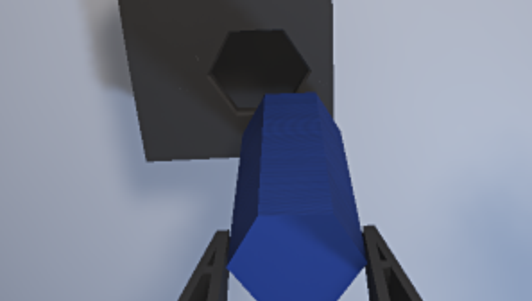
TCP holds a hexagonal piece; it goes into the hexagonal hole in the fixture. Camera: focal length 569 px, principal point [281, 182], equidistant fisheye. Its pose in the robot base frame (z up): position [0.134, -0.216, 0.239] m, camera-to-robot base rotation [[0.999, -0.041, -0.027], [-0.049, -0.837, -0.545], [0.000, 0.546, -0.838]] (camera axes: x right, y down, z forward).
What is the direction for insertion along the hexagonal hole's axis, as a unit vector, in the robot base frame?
[0.00, 0.00, -1.00]
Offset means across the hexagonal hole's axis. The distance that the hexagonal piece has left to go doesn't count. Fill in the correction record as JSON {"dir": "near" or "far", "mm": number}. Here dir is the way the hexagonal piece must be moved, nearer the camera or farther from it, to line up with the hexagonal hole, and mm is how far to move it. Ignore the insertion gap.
{"dir": "near", "mm": 20.1}
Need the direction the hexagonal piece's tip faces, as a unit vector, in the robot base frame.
[0.00, -0.03, -1.00]
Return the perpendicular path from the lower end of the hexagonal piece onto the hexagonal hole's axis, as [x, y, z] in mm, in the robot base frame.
[-11.6, 21.0, 0.0]
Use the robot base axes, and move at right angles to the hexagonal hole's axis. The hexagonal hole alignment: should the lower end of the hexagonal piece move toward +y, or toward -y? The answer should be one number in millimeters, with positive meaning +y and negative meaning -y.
21.0
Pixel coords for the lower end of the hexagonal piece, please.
[291, 132]
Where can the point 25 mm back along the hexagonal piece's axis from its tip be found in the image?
[293, 164]
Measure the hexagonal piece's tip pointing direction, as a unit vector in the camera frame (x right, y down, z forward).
[0.00, -0.52, 0.85]
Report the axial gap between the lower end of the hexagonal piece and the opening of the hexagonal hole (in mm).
10.2
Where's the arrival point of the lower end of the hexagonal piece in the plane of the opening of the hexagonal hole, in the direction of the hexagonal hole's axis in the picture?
[291, 120]
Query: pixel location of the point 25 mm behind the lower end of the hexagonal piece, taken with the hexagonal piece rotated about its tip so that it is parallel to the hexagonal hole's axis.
[292, 166]
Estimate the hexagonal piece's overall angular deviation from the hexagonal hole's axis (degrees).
2
